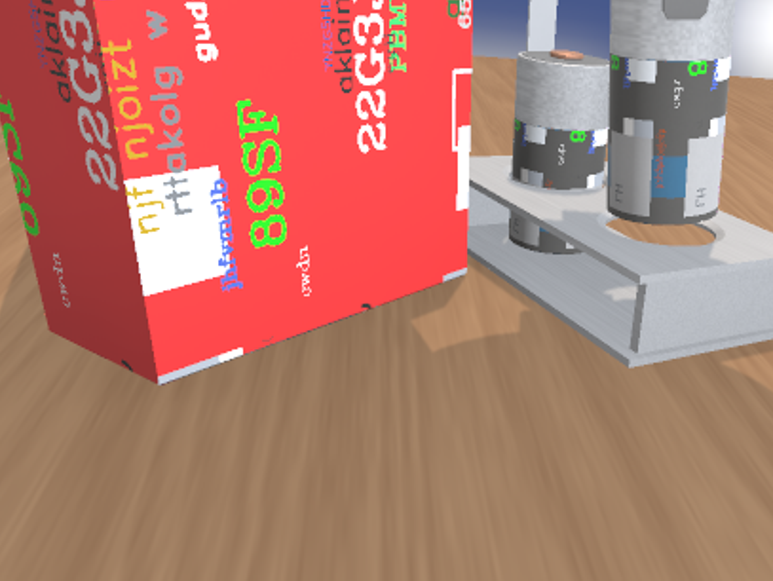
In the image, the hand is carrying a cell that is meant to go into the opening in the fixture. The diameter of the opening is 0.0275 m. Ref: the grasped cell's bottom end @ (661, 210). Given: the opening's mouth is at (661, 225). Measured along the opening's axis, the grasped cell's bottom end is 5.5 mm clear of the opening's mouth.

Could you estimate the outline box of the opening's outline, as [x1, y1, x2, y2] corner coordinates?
[605, 209, 716, 243]
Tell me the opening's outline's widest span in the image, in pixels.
112
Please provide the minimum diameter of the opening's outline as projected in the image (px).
31
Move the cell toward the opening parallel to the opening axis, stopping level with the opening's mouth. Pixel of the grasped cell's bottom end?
(658, 232)
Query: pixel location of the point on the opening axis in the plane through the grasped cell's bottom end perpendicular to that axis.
(664, 203)
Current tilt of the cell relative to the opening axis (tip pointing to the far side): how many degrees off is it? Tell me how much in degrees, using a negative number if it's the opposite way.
1
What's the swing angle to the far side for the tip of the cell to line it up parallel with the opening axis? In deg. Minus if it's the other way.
-1
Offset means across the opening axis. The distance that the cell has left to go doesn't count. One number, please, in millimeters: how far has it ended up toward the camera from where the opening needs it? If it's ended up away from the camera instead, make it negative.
+7 mm
